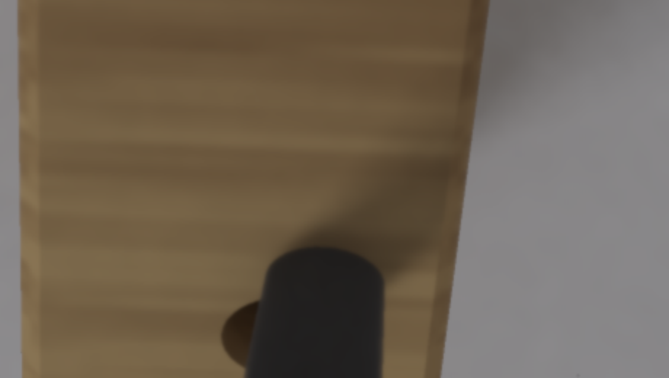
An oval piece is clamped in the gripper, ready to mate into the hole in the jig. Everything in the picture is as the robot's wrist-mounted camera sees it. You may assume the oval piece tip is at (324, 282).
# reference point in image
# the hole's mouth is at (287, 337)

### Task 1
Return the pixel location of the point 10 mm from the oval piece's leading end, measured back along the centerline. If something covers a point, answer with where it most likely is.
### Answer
(315, 362)
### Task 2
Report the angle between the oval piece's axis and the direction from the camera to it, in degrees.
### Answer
32
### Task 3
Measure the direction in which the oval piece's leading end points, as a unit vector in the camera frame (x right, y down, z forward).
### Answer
[0.14, -0.33, 0.93]
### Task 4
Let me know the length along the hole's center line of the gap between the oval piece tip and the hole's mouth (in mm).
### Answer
0.8
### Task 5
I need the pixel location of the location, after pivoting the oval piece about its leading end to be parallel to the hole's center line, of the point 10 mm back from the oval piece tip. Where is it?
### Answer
(336, 363)
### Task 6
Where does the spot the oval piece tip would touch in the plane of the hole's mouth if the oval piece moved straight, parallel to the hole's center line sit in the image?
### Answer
(323, 277)
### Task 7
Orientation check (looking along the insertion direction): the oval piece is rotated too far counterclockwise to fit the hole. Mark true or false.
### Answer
True
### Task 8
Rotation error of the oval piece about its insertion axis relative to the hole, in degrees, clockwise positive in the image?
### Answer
-3
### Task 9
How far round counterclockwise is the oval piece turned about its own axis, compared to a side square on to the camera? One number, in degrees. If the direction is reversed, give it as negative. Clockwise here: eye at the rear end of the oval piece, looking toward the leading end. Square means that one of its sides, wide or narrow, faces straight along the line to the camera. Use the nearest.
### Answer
4
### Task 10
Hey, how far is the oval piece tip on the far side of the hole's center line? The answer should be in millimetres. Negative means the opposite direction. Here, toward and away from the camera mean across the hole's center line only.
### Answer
-5.0
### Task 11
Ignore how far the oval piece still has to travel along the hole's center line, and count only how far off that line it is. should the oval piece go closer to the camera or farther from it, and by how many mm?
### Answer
farther from the camera, 5.0 mm
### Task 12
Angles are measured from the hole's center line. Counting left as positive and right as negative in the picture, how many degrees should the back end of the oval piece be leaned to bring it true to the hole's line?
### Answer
-8°
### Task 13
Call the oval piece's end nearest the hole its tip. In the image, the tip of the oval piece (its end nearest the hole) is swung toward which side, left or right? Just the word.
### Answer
right
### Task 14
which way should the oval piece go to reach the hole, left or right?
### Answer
left
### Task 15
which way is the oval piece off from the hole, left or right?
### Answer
right
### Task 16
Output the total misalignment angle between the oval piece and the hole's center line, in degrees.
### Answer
8
